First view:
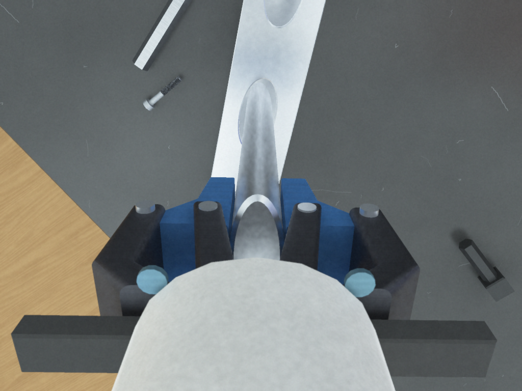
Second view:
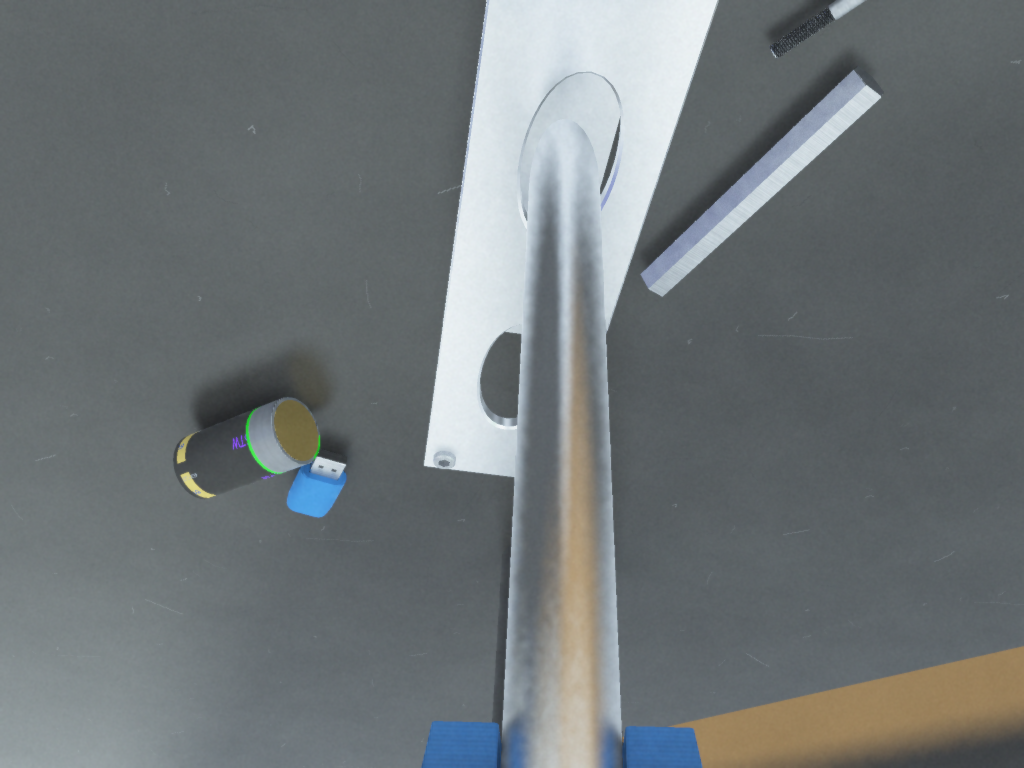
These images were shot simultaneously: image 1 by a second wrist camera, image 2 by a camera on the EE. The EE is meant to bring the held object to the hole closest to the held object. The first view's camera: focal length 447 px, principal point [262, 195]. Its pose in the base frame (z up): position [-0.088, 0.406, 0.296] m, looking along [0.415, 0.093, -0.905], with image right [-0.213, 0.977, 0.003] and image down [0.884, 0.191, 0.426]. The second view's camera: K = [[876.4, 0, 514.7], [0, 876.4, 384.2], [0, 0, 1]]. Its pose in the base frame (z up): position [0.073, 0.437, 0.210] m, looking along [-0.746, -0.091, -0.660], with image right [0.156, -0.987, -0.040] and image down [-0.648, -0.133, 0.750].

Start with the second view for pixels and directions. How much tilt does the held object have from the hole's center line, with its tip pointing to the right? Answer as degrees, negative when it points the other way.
0

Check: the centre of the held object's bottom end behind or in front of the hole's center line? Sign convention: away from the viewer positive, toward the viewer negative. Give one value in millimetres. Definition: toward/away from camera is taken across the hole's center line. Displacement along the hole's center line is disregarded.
1.9

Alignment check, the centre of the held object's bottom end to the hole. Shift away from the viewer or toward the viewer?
toward

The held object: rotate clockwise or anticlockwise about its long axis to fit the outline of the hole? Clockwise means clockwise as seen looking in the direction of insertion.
clockwise
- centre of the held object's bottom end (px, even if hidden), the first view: [259, 115]
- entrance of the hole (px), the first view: [257, 115]
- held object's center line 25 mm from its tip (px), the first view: [258, 129]
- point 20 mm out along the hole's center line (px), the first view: [257, 126]
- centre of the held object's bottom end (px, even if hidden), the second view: [564, 194]
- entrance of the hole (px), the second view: [568, 165]
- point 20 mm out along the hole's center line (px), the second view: [568, 229]
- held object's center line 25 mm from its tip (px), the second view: [563, 280]
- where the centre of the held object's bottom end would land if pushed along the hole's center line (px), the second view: [564, 173]
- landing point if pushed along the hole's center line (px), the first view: [259, 112]
